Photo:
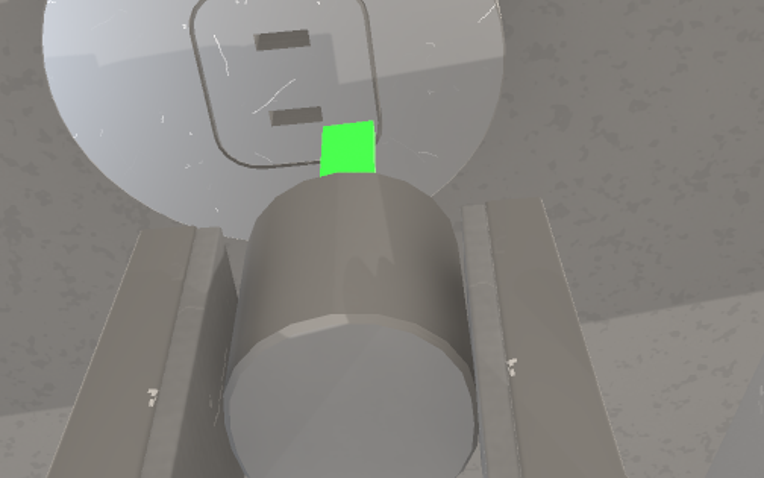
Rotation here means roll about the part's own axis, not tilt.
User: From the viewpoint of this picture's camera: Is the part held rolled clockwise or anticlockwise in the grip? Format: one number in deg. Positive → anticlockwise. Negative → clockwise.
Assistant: 2
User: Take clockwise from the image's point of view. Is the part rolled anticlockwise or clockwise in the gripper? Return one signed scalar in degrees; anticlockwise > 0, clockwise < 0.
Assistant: 2
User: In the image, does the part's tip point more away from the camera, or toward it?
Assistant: Away
